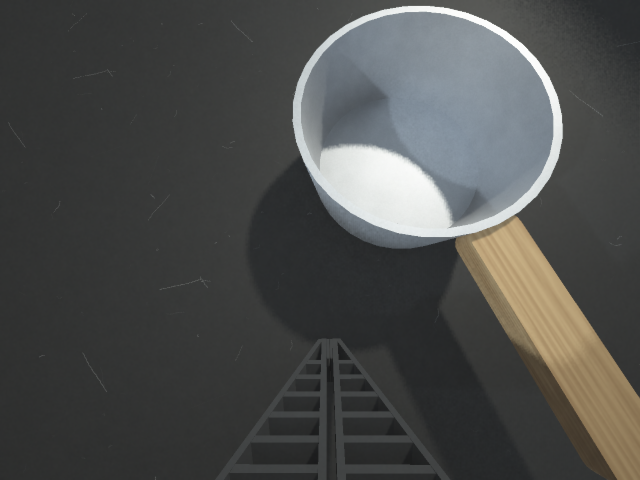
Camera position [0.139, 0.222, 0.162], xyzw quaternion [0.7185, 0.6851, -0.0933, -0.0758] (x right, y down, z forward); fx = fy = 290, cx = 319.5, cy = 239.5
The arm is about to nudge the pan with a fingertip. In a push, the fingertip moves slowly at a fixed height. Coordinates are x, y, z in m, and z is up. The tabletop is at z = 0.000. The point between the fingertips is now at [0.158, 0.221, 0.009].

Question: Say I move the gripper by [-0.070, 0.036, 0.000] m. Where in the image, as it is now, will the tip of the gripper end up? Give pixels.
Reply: [388, 212]

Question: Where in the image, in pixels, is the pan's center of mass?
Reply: [412, 160]

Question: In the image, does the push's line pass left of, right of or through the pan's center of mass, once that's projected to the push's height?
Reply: Through it

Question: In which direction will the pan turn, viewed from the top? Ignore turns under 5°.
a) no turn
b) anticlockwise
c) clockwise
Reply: a
